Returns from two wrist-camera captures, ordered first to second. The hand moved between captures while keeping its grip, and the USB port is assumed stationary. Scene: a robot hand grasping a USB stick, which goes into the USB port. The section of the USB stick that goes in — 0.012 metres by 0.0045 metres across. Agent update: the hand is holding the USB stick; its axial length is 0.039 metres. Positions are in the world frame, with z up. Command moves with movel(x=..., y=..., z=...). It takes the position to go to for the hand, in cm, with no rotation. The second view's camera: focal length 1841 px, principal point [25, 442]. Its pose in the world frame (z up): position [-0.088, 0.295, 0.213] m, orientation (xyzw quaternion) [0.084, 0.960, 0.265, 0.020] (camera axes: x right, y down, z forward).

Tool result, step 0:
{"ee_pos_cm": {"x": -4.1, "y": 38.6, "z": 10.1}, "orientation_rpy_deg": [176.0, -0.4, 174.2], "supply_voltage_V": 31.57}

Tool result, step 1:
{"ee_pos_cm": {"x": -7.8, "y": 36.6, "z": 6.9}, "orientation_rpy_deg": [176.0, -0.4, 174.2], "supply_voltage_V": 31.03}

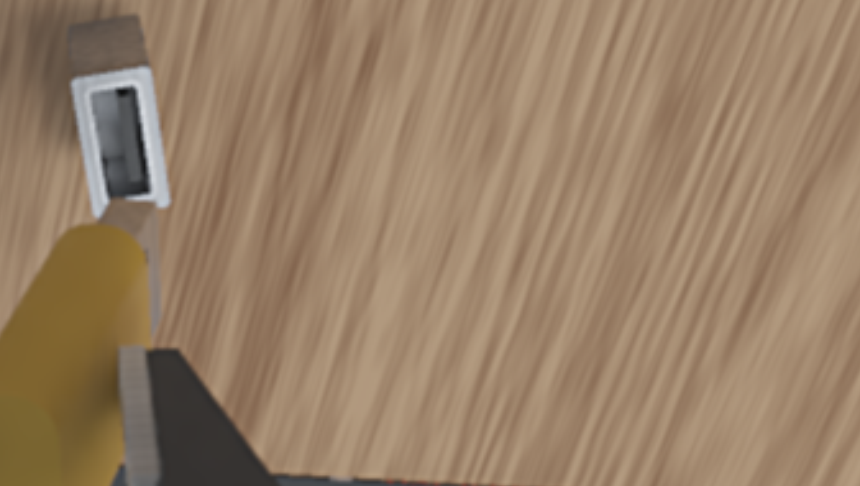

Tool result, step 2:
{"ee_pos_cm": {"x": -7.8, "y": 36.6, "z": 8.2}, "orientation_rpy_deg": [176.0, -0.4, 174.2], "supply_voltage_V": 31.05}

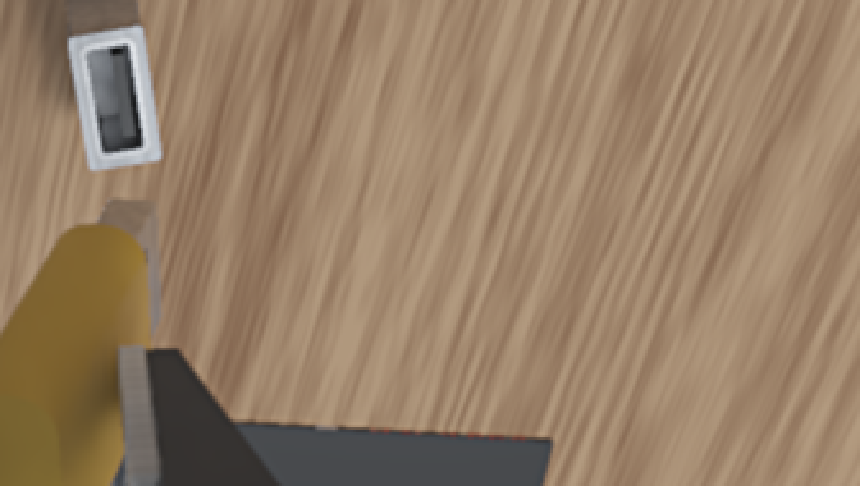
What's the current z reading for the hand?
8.2 cm
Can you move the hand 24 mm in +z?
movel(x=-7.8, y=36.6, z=10.6)
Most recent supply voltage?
31.05 V
